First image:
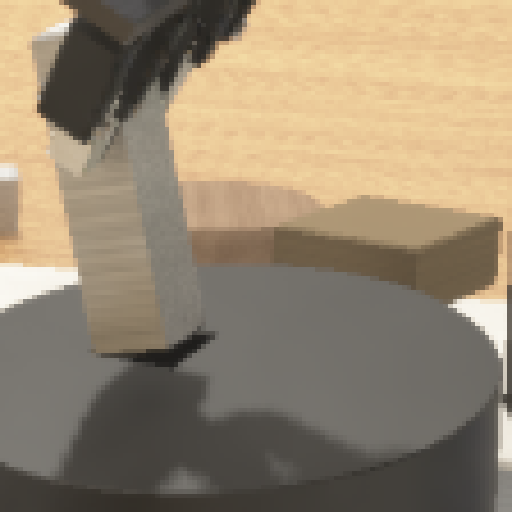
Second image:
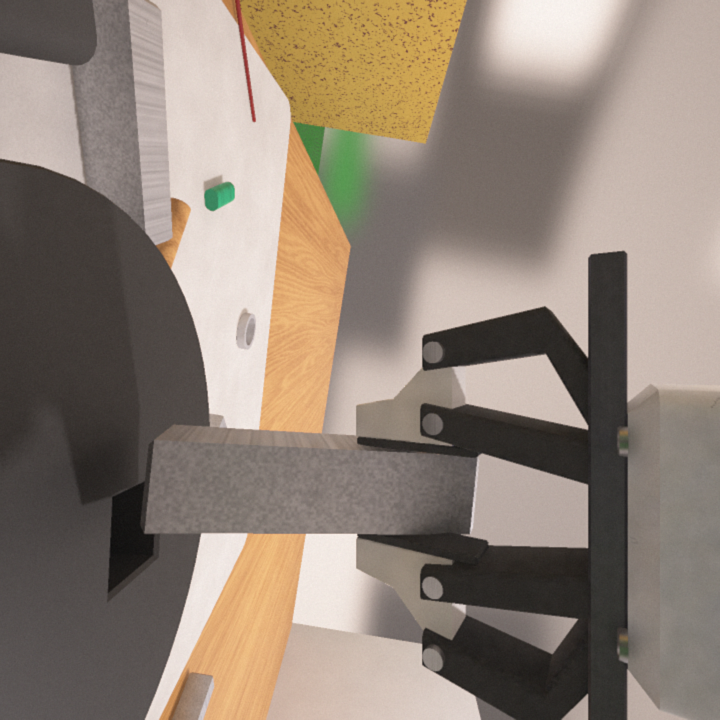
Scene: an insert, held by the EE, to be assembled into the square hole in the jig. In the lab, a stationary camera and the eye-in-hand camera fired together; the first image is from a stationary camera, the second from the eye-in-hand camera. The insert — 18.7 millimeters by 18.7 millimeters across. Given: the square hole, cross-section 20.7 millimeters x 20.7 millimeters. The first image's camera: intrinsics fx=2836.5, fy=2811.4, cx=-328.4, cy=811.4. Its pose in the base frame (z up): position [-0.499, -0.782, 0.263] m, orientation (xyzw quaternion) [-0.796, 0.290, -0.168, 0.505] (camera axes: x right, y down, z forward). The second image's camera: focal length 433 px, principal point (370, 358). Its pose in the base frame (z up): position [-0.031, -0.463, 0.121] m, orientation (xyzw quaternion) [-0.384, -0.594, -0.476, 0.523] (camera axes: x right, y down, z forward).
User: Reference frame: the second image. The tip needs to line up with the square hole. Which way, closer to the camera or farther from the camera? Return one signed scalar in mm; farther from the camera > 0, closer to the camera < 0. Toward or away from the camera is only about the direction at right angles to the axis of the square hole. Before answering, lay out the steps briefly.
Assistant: The second image: tip at (154, 473), square hole at (138, 529)
The first image: tip at (151, 343), square hole at (154, 343)
Let g be the gap along the axis, d the offset away from the second image's camera, and s the offset downward in the second image
s ≈ -12.1 mm
In the second image it looks 0.9 mm out along the axis: 0.9 g + 0.43 d + 0.02 s = 0.9
In the first image it looks -0.7 mm across the axis (right is positive): -0.68 d + 0.73 s = -0.7
Solving: g = 7.0 mm, d = -12.0 mm
Final answer: 12.0
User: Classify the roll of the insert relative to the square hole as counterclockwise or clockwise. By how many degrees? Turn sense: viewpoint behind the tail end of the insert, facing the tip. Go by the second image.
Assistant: counterclockwise, 2 degrees
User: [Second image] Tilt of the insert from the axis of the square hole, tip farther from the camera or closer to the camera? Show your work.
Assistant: If it were straight, the insert would be seen about 65° from end-on
It's seen about 79° from end-on
Its tail end leans 79 - 65 = 14° farther from the camera, so its tip points closer to the camera
Final answer: closer
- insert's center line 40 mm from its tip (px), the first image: (116, 171)
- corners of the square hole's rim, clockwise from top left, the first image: (93, 352), (137, 320), (215, 333), (171, 366)
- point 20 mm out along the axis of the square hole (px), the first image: (152, 262)
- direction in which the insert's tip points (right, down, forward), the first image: [0.25, 0.91, 0.34]
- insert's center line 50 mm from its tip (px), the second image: (373, 480)
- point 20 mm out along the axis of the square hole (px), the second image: (222, 531)
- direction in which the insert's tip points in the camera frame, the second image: [-0.97, -0.10, -0.23]
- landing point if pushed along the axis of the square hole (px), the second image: (122, 472)
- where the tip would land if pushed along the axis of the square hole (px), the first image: (152, 372)
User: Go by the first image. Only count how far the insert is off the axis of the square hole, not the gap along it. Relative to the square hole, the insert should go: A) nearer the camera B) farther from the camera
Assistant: B
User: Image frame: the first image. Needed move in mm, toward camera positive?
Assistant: -17.1 mm
